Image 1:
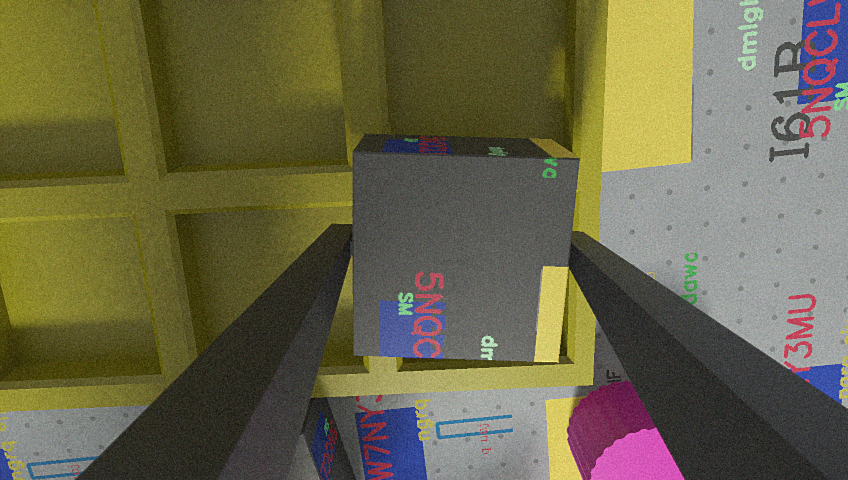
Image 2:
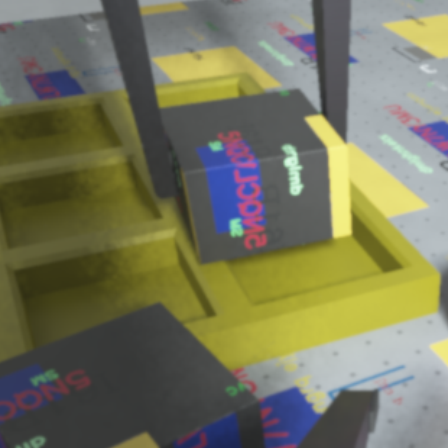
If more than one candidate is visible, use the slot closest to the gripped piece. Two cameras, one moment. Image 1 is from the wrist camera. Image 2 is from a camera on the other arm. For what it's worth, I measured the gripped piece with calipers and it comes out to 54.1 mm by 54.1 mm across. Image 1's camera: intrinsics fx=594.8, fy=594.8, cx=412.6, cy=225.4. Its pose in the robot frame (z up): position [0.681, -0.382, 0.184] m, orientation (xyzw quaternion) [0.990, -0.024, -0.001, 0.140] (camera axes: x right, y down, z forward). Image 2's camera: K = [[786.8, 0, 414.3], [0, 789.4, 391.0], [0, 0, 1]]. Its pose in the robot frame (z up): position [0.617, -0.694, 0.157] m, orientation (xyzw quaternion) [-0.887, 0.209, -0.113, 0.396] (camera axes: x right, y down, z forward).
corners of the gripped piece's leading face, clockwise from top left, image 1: (365, 133), (550, 138), (535, 309), (364, 304)

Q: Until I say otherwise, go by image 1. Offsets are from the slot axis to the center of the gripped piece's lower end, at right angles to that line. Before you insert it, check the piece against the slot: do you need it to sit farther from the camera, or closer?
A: Farther

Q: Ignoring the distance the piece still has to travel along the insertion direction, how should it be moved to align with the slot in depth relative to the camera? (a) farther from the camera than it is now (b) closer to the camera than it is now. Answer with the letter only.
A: a
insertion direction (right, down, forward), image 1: [-0.01, -0.28, 0.96]
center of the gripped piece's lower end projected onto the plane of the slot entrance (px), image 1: (453, 222)
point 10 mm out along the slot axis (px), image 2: (302, 219)
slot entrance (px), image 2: (303, 243)
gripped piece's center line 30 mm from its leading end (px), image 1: (459, 257)
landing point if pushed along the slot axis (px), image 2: (259, 222)

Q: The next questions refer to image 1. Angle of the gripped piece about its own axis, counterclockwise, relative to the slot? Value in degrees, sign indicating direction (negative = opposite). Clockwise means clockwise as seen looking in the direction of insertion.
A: -4

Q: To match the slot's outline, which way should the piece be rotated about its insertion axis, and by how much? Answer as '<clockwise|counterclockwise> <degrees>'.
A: counterclockwise 4
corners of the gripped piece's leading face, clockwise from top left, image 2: (172, 194), (306, 170), (351, 235), (201, 265)
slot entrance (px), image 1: (484, 285)
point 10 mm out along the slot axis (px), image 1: (488, 297)
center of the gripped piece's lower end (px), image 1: (453, 225)

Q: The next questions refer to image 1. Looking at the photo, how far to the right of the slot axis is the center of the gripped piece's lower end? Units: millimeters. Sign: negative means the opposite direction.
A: -3.8

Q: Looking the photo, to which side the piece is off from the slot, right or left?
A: Left
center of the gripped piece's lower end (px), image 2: (258, 213)
